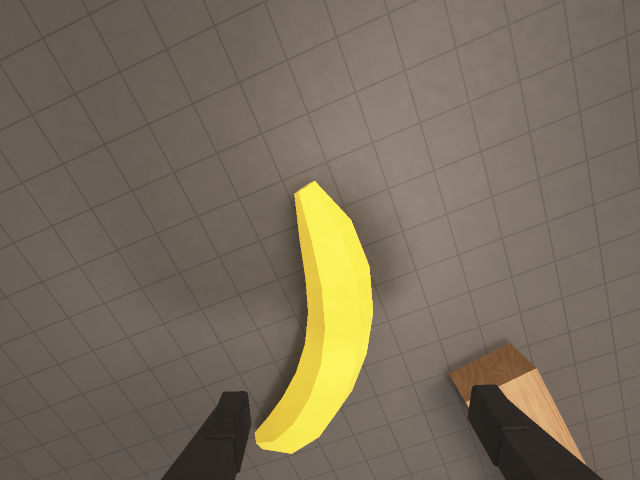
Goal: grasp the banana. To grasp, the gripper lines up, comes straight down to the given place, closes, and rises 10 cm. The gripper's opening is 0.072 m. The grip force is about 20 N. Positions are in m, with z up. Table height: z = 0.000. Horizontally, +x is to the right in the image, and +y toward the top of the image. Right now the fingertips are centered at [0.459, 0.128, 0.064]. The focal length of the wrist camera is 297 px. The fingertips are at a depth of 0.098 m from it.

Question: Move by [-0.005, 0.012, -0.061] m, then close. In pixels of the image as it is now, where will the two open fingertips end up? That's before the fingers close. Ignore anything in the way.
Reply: [263, 292] and [403, 288]

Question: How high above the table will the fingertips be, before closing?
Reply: 0.002 m

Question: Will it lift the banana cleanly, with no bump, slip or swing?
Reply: Yes.

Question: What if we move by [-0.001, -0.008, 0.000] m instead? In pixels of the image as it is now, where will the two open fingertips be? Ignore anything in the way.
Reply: [249, 426] and [463, 421]

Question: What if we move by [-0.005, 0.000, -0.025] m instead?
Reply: [250, 358] and [427, 353]
